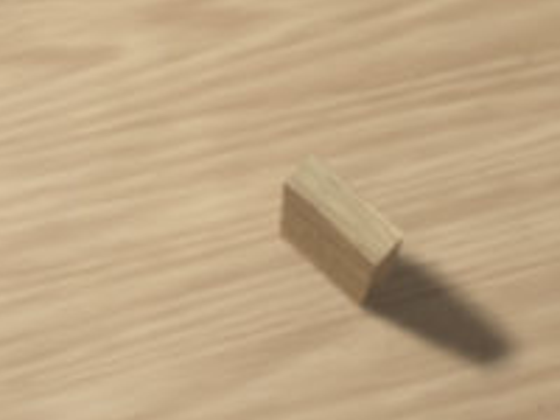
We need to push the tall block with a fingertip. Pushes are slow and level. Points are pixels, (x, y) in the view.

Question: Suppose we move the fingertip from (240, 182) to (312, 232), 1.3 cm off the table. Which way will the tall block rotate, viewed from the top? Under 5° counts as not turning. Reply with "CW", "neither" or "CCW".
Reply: neither
